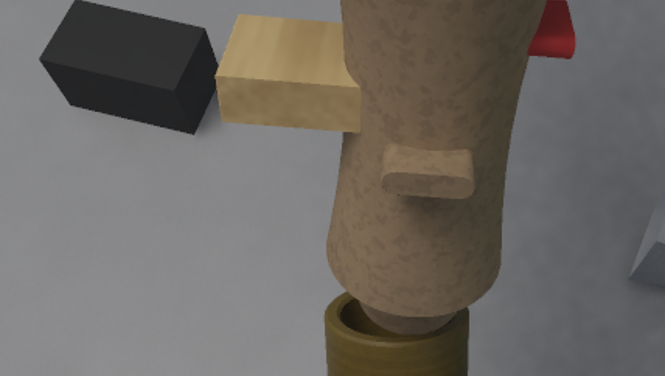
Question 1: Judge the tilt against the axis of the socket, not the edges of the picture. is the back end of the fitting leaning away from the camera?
no
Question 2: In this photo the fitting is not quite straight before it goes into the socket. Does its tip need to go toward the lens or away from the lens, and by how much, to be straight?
Toward the lens, 25°
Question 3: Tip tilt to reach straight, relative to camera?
25° toward the camera.
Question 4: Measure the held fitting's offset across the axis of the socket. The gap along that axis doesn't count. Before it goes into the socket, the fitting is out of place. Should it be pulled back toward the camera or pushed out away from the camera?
Pushed out
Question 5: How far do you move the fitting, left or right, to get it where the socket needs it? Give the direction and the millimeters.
1.6 mm left
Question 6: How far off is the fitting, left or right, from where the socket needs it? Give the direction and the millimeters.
1.6 mm right
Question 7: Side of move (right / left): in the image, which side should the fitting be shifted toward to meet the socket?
Left
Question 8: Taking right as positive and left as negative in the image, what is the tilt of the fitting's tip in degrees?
-4°
